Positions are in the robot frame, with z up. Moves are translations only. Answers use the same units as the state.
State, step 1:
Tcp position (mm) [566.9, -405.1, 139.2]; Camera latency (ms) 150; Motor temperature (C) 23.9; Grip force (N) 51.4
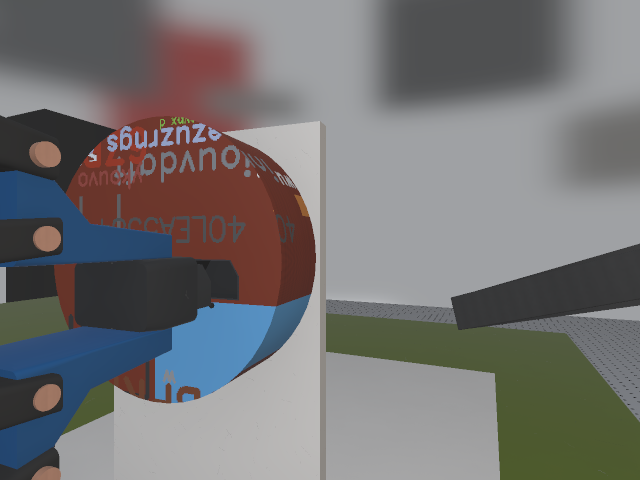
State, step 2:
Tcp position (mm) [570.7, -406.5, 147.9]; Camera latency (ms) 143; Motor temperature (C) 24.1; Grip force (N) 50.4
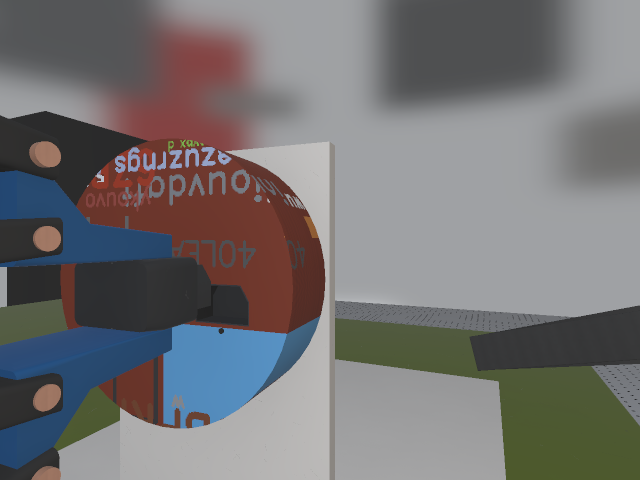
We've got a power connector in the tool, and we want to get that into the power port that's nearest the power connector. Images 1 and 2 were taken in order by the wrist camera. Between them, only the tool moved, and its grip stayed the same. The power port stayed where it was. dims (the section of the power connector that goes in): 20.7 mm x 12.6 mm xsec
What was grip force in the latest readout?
50.4 N
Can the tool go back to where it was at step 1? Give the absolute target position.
[566.9, -405.1, 139.2]
